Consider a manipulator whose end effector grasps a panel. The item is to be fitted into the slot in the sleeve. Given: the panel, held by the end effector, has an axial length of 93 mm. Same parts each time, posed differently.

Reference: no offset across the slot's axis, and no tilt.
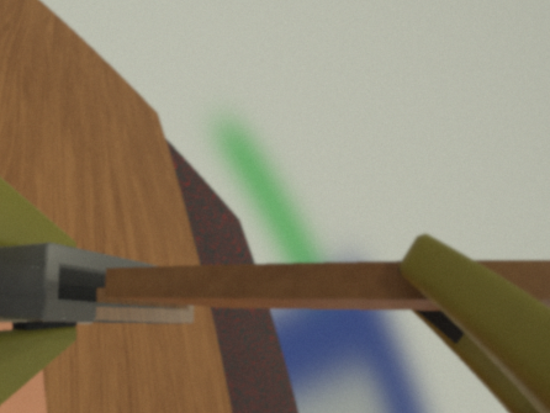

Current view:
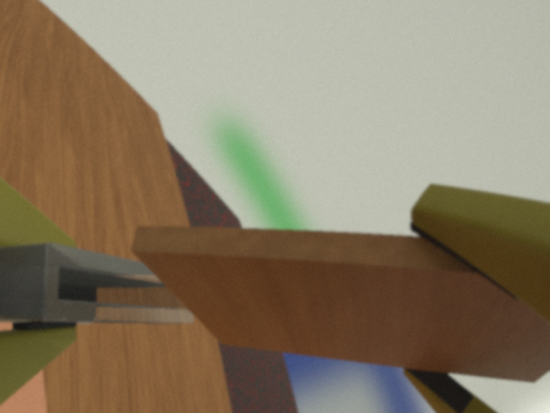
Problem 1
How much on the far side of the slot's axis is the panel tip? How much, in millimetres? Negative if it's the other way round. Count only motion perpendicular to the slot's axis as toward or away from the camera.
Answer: 2
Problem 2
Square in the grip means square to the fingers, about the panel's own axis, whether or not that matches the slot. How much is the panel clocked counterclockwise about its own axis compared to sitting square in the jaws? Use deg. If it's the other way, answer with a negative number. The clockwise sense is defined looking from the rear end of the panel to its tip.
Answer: 5.5
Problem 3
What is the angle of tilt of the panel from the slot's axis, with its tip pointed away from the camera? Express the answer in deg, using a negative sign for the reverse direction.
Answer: -0.6
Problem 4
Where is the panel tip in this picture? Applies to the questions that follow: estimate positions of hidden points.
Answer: (188, 296)
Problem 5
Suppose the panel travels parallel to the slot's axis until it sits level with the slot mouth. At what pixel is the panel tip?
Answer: (143, 296)

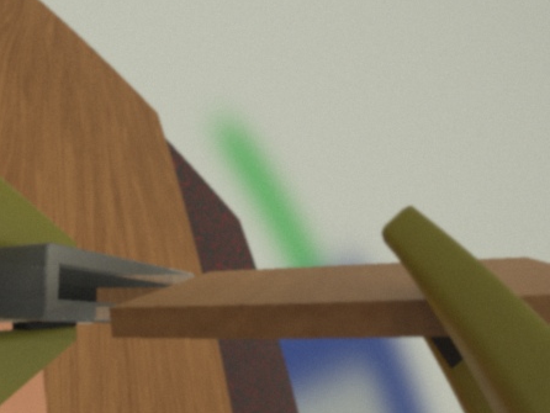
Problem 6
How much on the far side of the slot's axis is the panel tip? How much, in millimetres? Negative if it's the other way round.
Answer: -3
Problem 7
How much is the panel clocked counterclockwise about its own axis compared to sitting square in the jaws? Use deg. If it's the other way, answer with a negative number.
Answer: 20.5
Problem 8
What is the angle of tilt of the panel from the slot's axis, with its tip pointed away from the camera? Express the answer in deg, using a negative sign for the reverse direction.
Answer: -4.4
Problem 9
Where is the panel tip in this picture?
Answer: (171, 297)
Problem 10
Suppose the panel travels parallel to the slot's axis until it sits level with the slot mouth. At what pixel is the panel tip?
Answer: (131, 296)

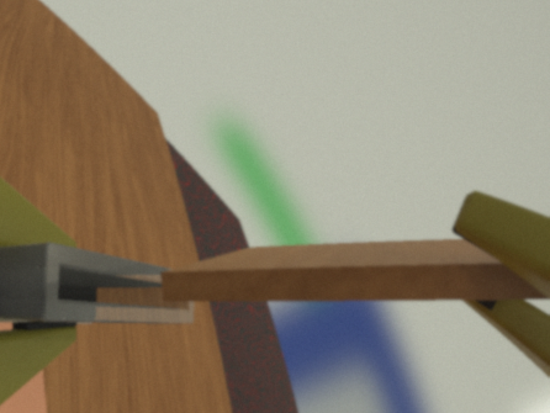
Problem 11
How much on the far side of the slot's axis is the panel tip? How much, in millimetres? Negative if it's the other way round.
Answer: 5
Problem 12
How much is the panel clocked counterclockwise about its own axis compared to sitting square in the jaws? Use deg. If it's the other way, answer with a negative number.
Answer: 12.6
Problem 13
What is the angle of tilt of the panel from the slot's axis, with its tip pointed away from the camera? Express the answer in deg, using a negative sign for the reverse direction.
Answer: -0.8
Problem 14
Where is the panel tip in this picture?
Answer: (216, 268)
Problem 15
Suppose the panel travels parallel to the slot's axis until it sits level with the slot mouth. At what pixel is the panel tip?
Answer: (147, 269)

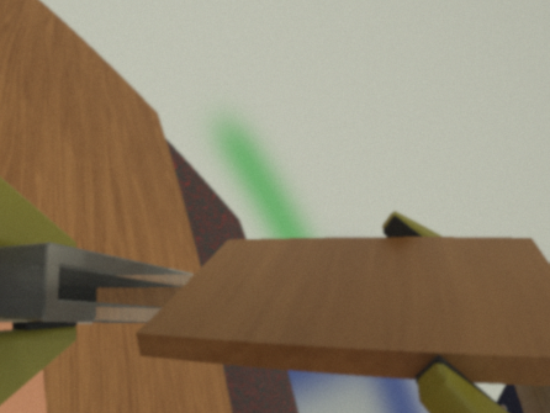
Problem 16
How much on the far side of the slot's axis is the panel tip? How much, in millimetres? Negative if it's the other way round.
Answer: 10
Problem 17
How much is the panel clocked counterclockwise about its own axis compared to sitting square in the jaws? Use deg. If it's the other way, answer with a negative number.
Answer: -5.1
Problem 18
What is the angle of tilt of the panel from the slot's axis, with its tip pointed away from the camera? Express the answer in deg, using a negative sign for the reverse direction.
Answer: 0.2
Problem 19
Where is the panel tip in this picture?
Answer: (192, 287)
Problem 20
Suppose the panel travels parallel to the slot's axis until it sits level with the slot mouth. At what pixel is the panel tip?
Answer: (157, 287)

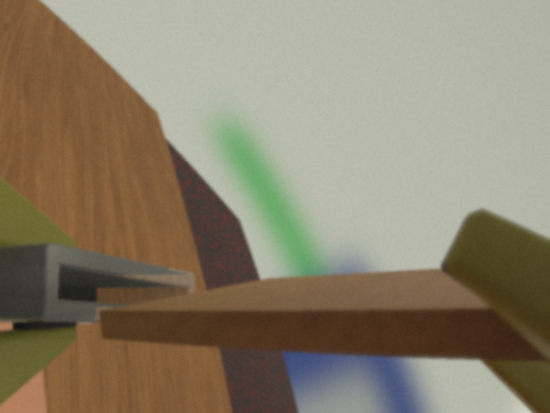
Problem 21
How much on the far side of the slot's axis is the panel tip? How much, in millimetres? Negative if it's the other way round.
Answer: 0
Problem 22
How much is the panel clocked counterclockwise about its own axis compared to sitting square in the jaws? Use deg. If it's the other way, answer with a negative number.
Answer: 10.2
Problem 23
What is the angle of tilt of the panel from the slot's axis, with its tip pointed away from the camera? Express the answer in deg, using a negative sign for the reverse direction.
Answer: 17.7
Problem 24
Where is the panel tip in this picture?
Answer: (201, 303)
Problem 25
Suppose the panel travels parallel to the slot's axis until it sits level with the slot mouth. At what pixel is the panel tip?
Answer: (137, 302)

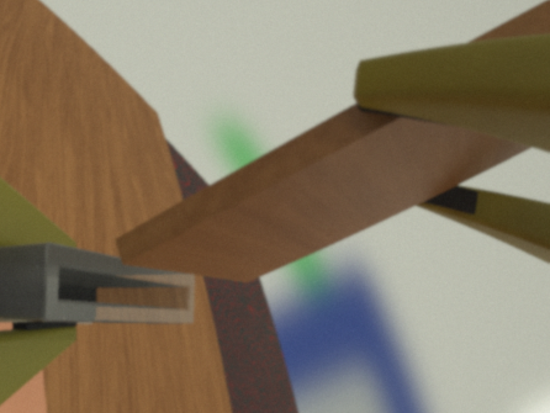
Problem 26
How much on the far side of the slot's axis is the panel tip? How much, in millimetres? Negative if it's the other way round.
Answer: 4
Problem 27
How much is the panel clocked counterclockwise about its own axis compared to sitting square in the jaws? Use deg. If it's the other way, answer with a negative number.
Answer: 0.0
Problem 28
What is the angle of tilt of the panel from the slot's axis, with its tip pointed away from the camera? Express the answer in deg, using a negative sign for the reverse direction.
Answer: 4.2
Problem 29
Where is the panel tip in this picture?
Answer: (194, 265)
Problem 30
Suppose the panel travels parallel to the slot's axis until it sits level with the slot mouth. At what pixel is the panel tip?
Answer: (146, 266)

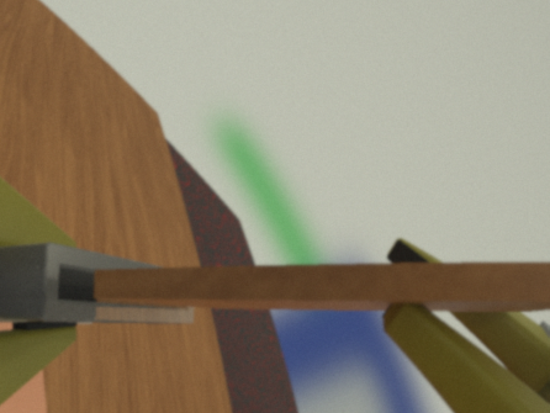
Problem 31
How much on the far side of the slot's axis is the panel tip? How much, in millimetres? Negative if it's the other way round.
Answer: 0
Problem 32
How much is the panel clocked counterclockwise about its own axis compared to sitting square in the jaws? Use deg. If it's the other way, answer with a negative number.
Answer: -18.8
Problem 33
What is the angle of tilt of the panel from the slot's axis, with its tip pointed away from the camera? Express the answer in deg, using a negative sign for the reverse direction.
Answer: -0.3
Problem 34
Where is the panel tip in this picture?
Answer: (165, 293)
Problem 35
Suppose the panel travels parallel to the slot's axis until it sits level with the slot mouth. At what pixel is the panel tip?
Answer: (138, 293)
